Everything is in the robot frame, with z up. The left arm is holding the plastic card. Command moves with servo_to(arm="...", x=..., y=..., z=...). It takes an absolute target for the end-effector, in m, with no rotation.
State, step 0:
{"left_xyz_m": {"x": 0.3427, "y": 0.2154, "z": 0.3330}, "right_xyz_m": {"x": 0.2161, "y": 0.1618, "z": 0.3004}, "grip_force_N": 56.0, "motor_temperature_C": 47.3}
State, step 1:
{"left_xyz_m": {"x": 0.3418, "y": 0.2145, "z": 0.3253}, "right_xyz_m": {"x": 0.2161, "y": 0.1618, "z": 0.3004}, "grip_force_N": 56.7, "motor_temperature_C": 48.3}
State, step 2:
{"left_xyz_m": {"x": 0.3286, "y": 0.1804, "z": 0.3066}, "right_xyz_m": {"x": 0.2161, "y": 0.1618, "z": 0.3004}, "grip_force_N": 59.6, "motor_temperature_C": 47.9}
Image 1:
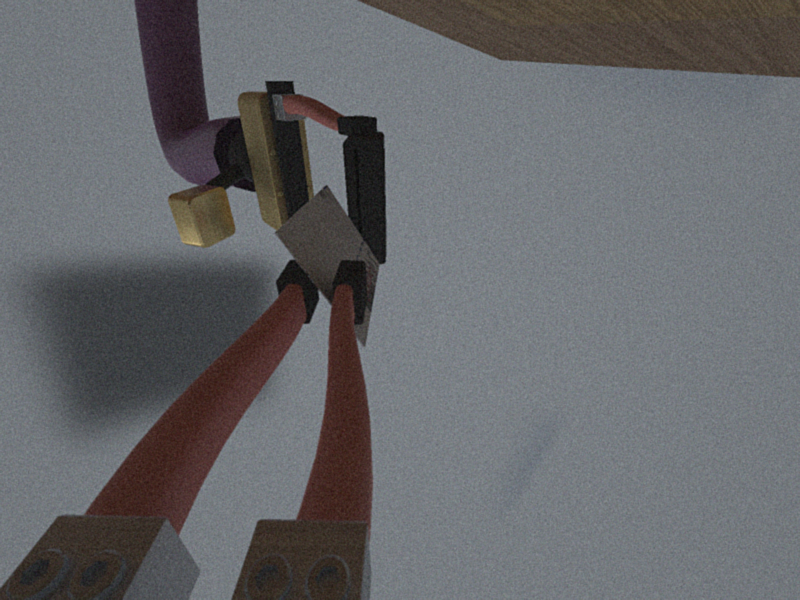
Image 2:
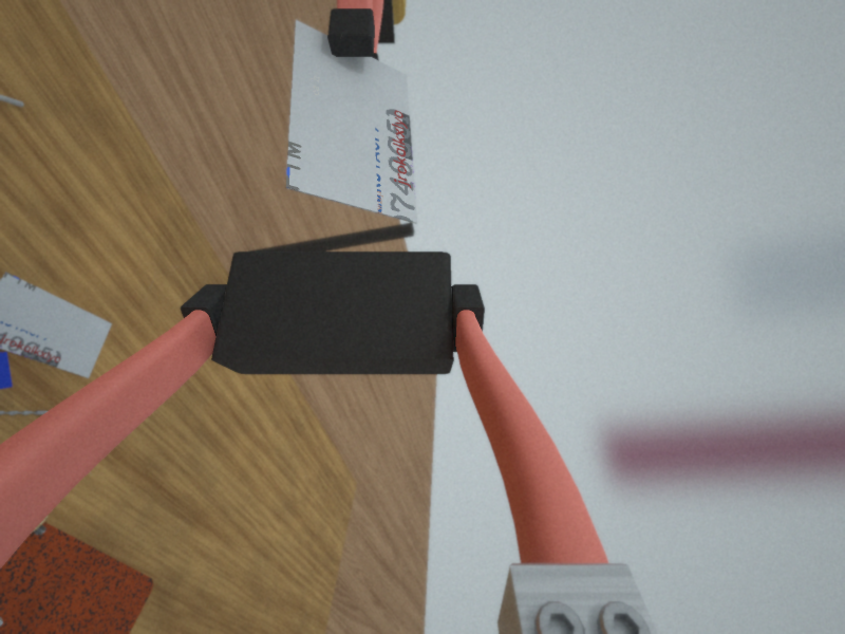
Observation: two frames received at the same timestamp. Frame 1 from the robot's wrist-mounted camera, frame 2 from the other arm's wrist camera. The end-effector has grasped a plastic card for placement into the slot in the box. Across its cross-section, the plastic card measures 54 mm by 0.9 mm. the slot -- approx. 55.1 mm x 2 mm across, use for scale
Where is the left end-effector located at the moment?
{"x": 0.3286, "y": 0.1804, "z": 0.3066}
